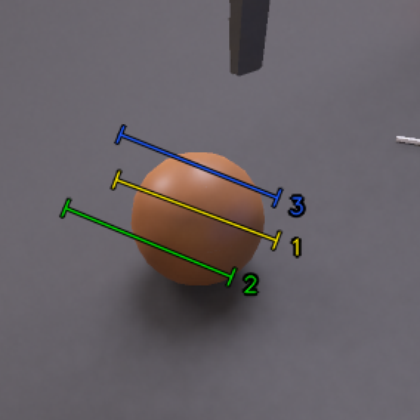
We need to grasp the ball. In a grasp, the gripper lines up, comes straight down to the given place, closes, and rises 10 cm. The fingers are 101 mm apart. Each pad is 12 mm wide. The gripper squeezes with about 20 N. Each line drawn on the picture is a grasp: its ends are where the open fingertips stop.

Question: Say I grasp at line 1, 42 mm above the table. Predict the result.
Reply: It's held firmly, and lifts cleanly.
